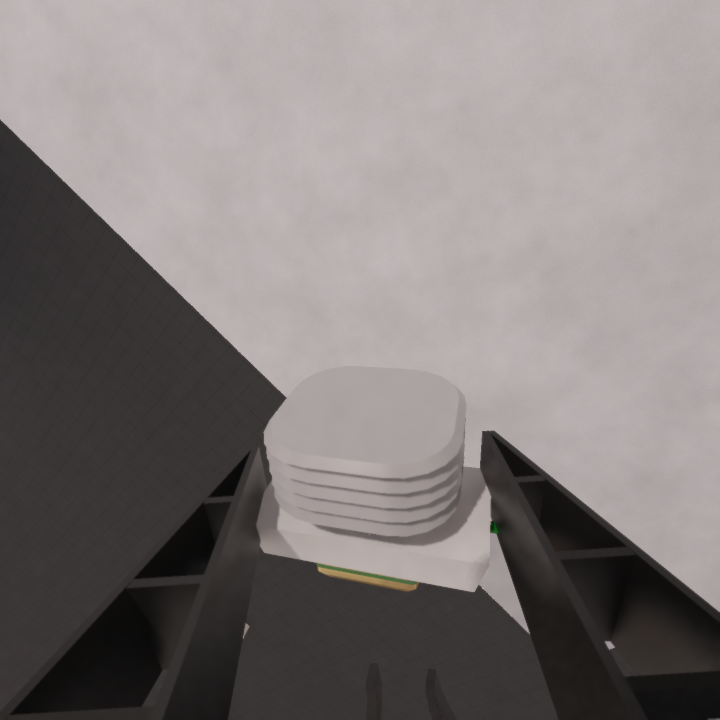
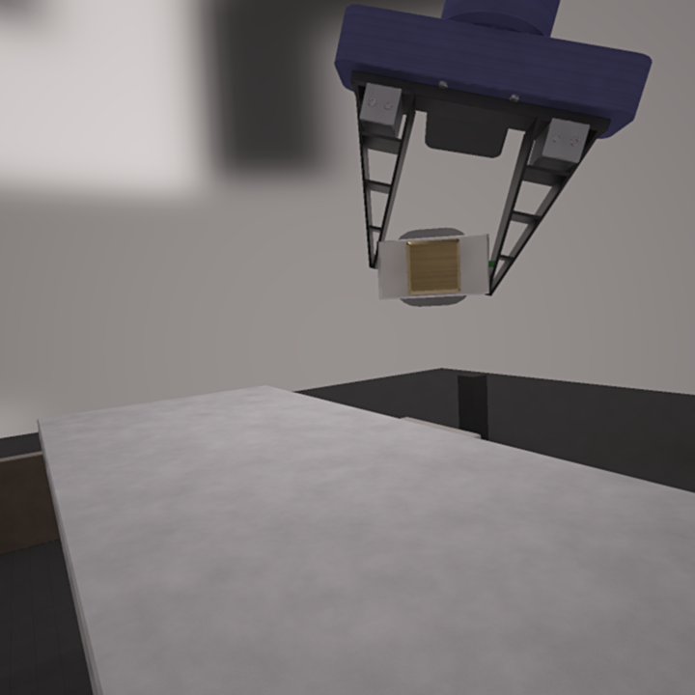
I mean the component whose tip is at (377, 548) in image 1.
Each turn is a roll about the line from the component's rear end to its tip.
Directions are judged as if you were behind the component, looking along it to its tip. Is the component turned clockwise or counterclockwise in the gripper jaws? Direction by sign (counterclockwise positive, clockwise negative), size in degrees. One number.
-16
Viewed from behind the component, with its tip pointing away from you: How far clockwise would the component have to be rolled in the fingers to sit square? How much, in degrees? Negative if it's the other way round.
-16
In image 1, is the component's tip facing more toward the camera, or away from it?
Away
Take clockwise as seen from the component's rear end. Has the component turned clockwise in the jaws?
Yes
